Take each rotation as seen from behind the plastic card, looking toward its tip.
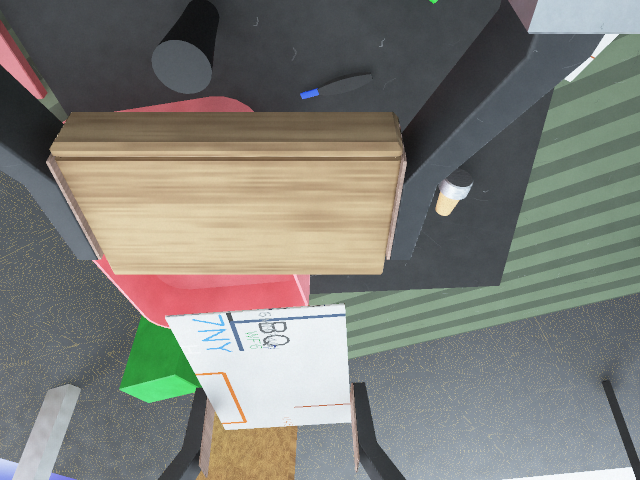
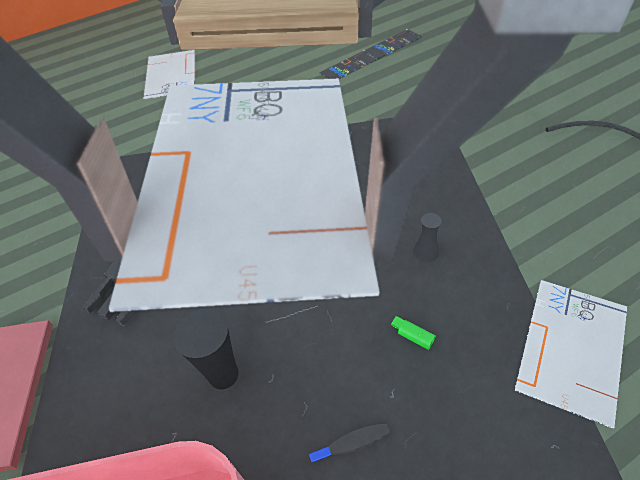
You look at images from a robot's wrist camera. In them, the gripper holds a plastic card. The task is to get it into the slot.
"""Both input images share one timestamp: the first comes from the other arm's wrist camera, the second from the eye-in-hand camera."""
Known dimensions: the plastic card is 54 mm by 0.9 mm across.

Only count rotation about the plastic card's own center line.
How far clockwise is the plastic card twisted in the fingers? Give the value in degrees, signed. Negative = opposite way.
0
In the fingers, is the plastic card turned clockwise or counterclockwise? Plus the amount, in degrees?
0 deg
